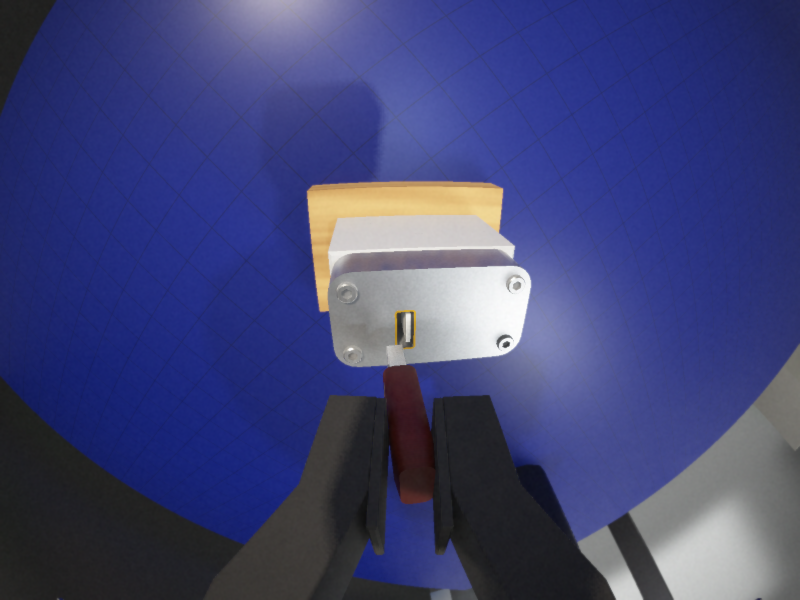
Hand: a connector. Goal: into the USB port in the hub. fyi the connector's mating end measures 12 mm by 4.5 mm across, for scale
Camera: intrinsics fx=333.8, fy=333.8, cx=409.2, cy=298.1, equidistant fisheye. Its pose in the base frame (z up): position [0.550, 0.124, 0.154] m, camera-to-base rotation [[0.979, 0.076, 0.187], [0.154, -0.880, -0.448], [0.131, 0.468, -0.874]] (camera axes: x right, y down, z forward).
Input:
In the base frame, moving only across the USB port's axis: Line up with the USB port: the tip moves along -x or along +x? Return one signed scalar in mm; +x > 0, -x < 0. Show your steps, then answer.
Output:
Move right ≈ 4.5 mm, along [0.96, 0.28, 0.00]
Move farther from the camera ≈ -5.7 mm, along [0.28, -0.96, 0.00]
x: 4.5 × 0.96 + -5.7 × 0.28 = 2.7 mm
Answer: +2.7

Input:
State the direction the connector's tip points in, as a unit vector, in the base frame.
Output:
[-0.01, 0.00, -1.00]

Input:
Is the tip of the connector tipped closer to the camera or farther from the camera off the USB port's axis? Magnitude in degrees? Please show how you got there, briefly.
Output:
Tip at (395, 361)
30 mm back along its center line: (409, 446)
If it were straight, that would be at (408, 446)
The difference has a component of 0.1 px farther from the camera
At about 2.65 px/mm, that's 0.1 / 2.65 = 0.0 mm
Its rear end leans asin(0.0 / 30) = 0° that way
Answer: 0°

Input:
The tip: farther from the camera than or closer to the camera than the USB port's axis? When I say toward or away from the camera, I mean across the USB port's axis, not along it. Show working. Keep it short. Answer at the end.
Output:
Tip at (395, 361), USB port at (405, 330)
Gap along the axis ≈ 6.3 mm
Pushed straight in, it lands at (393, 348)
Its miss has a component of 15.7 px farther from the camera
Scale that way ≈ 2.76 px/mm
Offset = 15.7 / 2.76 = 5.7 mm
Answer: Farther

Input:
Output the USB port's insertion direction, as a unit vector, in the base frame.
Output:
[0.00, 0.00, -1.00]
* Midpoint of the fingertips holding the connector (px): (409, 421)
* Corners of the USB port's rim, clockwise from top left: (396, 312), (414, 311), (413, 347), (397, 348)
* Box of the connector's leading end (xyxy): [386, 344, 403, 378]
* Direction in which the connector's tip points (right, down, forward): [-0.14, -0.47, 0.87]
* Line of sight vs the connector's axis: 39°
